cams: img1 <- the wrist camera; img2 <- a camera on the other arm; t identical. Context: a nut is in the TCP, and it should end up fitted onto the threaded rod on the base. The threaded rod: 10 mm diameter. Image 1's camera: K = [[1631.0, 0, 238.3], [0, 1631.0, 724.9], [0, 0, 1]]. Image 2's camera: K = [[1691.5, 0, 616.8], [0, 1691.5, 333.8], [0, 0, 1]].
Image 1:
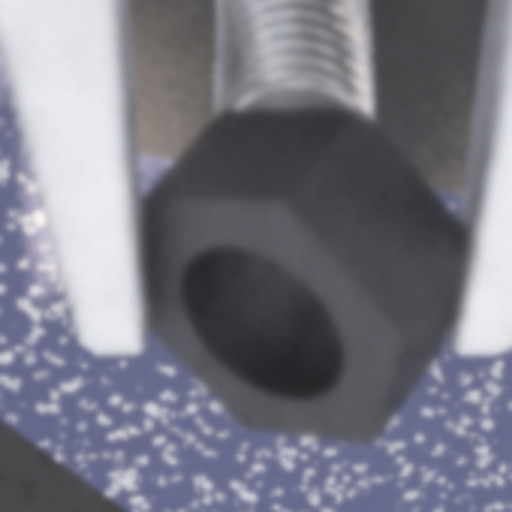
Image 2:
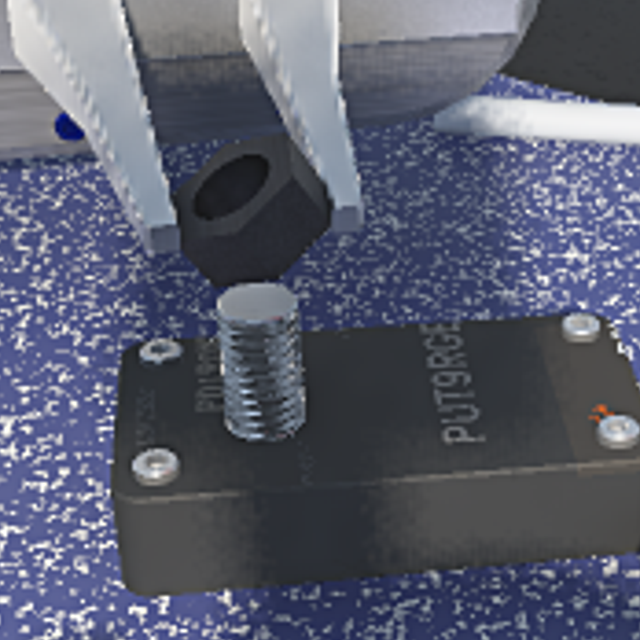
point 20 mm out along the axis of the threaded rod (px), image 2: (247, 150)
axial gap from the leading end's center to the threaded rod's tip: 8 mm
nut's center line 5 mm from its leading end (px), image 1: (293, 286)
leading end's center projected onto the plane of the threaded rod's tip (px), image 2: (274, 295)
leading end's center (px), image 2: (271, 235)
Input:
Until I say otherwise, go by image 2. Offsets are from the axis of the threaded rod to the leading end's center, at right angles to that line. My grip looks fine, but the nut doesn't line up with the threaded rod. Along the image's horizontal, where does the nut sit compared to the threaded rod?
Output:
To the right of it.
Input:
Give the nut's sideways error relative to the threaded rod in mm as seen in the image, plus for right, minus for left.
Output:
+2 mm
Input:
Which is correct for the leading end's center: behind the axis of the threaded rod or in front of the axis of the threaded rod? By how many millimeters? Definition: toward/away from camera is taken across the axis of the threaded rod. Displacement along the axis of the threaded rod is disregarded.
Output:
1 mm behind
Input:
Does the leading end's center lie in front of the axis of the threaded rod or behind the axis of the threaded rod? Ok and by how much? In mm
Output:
1 mm behind
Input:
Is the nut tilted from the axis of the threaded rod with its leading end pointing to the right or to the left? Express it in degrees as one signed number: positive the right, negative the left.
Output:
29.8
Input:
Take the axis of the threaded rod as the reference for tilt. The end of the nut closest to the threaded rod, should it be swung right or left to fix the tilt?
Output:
It should be swung left.
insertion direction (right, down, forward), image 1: [0.01, -0.82, 0.57]
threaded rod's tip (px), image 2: (257, 300)
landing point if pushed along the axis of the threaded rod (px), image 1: (333, 142)
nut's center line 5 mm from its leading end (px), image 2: (247, 206)
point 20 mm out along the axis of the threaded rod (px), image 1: (300, 386)
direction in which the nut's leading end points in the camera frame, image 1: [0.52, -0.74, 0.43]
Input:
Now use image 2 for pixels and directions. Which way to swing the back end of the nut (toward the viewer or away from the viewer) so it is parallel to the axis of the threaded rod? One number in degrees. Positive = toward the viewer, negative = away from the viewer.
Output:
-9.3
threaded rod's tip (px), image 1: (295, 153)
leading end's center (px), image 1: (337, 231)
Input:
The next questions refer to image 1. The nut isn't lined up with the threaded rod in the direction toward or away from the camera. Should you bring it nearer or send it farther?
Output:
Farther
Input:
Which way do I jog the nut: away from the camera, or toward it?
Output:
away
